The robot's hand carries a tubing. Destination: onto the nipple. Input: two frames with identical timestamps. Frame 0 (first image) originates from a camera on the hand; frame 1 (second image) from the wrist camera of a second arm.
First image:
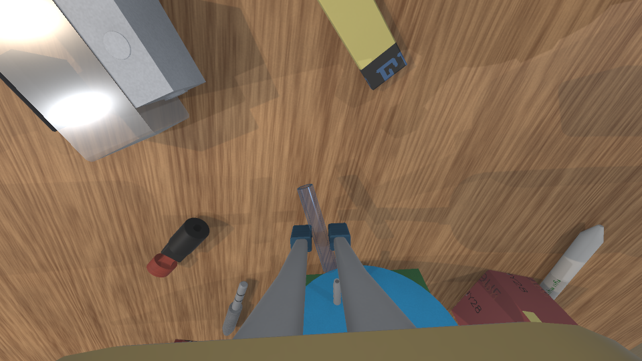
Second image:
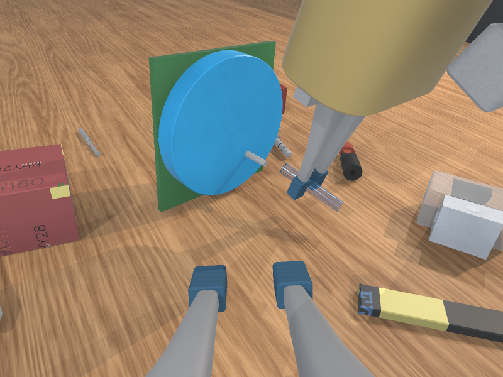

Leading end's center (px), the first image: (330, 268)
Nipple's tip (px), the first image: (337, 281)
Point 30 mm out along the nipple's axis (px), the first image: (337, 242)
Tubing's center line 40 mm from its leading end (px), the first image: (309, 200)
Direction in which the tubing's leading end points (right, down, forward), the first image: [0.28, 0.94, 0.20]
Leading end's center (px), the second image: (283, 167)
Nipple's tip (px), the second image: (265, 163)
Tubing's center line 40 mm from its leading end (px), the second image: (331, 200)
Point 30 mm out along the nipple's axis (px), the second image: (297, 181)
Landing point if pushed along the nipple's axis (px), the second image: (269, 160)
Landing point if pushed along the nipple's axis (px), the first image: (331, 284)

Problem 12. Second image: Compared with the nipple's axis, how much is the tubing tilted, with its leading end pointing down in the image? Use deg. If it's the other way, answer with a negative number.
-6

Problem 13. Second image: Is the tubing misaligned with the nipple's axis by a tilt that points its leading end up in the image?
Yes

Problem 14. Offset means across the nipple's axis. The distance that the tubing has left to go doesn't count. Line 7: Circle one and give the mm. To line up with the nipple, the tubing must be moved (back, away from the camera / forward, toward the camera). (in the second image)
Forward, toward the camera, 1.8 mm

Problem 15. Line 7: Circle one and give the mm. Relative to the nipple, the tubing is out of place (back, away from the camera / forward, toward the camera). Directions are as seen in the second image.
Back, away from the camera, 1.8 mm

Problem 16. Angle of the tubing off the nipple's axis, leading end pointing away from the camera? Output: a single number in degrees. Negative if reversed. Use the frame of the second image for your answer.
-21

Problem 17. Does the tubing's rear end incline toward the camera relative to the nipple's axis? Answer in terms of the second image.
No
